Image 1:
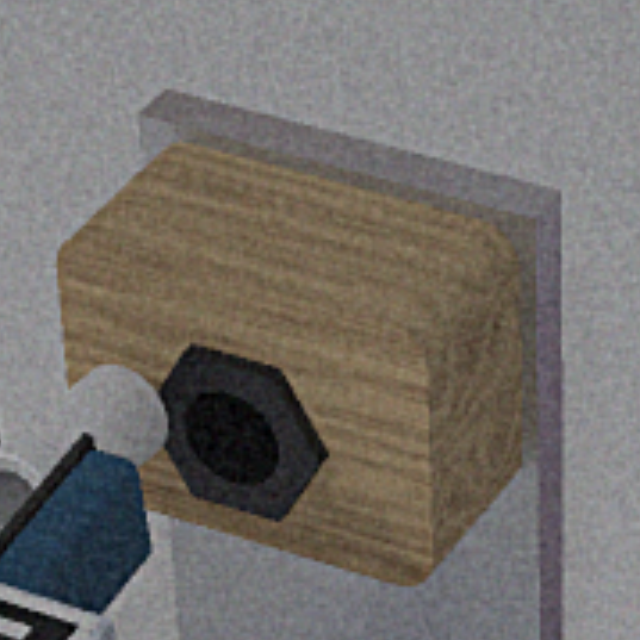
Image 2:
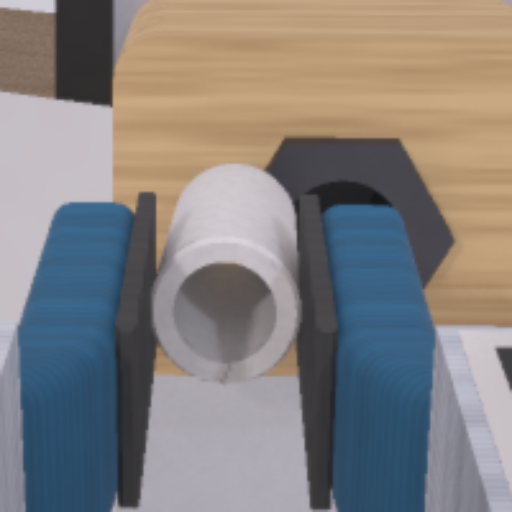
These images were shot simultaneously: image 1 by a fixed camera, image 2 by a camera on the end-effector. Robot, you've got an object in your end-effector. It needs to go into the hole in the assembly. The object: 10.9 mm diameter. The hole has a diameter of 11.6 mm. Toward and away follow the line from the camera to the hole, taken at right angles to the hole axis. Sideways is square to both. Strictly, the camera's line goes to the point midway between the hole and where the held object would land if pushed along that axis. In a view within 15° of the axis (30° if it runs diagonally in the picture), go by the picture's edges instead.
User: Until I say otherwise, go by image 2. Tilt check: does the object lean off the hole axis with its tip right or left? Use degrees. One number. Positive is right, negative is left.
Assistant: 2
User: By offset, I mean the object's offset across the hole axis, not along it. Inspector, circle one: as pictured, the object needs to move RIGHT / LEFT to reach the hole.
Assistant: Right
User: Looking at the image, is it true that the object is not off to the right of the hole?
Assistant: Yes
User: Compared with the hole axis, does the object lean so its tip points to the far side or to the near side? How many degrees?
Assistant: 4 degrees to the far side
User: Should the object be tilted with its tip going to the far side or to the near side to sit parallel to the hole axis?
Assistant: Near side
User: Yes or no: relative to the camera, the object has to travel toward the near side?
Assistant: No
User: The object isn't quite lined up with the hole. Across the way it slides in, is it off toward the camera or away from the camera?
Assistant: toward
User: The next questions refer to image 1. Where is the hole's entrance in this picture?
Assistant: (231, 438)
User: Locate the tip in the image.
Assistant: (124, 411)
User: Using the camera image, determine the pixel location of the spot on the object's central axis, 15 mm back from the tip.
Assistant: (43, 476)
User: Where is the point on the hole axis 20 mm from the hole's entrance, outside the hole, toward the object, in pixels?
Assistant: (134, 540)
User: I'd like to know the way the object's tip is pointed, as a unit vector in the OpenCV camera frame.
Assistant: [0.53, -0.51, 0.68]
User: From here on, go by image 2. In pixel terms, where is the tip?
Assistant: (234, 223)
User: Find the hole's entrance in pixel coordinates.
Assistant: (341, 240)
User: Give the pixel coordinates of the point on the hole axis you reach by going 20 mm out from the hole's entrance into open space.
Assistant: (368, 342)
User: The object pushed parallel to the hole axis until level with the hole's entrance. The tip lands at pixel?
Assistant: (234, 205)
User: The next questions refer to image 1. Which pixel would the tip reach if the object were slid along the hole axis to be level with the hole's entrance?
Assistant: (146, 388)
